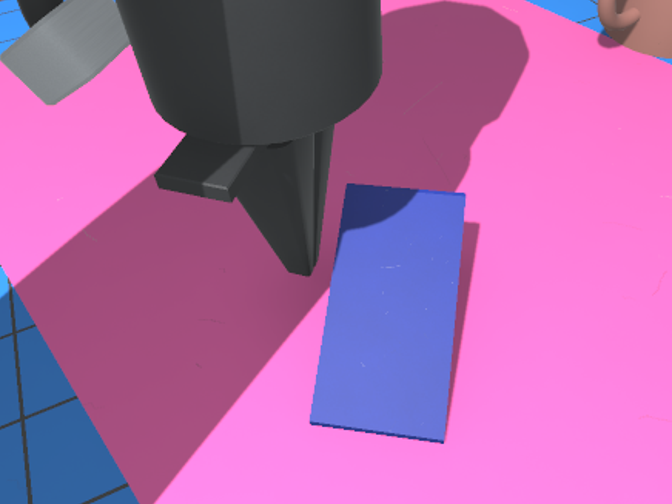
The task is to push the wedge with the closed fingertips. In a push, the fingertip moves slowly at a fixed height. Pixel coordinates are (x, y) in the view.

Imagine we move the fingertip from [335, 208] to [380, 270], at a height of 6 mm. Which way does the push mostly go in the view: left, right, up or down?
down

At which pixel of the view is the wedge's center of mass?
[396, 287]

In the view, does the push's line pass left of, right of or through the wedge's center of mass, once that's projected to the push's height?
Through it

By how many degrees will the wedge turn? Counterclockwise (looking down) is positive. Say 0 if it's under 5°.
0
